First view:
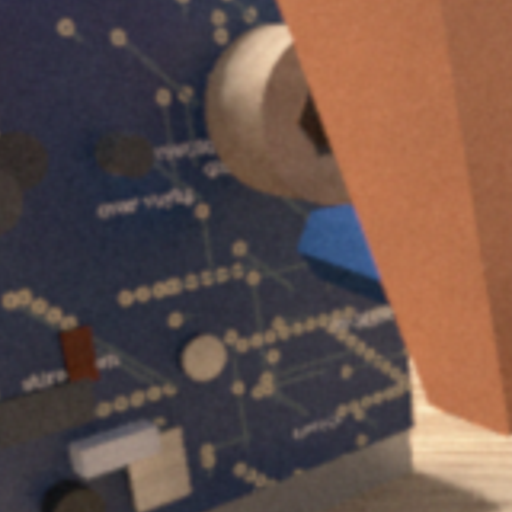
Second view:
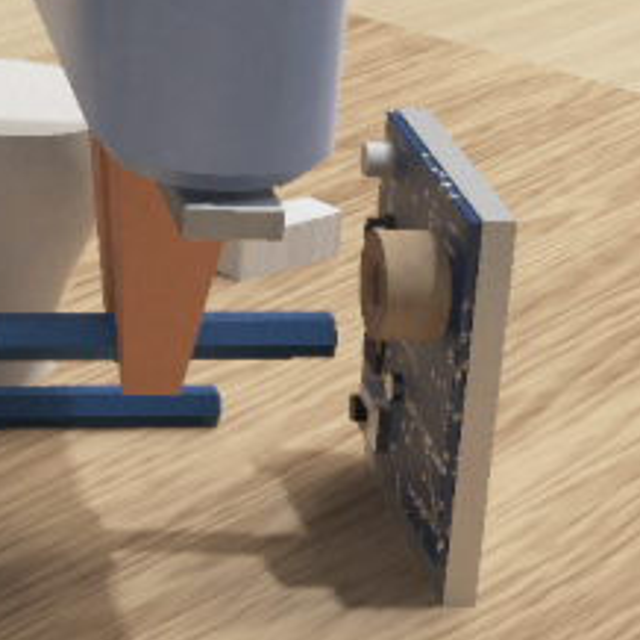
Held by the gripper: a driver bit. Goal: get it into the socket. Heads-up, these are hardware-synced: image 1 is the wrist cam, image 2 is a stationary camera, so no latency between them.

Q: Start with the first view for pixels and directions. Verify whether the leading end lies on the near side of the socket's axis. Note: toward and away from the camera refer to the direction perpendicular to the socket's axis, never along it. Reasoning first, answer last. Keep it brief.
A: The first view: leading end at x=328, y=241, socket at x=338, y=117
The second view: leading end at x=333, y=334, socket at x=373, y=284
Let g be the gap along the axis, d the offset away from the first view's camera, and s the offset downward in the first view
s ≈ 14.3 mm
In the first view it looks 0.0 mm out along the axis: 0.58 g + 0.81 d - 0.08 s = 0.0
In the second view it looks 7.5 mm out along the axis: 0.97 g - 0.19 d + 0.16 s = 7.5
Solving: g = 5.0 mm, d = -2.1 mm
Final answer: Yes
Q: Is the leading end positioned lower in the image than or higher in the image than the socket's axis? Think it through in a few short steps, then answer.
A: Leading end at x=328, y=241, socket at x=338, y=117
Gap along the axis ≈ 4.9 mm
Pushed straight in, it lands at x=304, y=235
Its miss has a component of 121.9 px toward the bottom of the picture
Scale that way ≈ 8.52 px/mm
Offset = 121.9 / 8.52 = 14.3 mm
Final answer: Lower
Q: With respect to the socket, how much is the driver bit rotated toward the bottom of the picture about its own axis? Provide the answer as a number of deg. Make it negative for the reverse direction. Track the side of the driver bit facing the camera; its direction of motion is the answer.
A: 0
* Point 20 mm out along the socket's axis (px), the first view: x=449, y=130
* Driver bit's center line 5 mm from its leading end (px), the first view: x=354, y=249
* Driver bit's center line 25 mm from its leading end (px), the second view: x=203, y=335
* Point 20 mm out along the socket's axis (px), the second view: x=268, y=282
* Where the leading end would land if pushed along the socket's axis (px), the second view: x=358, y=335
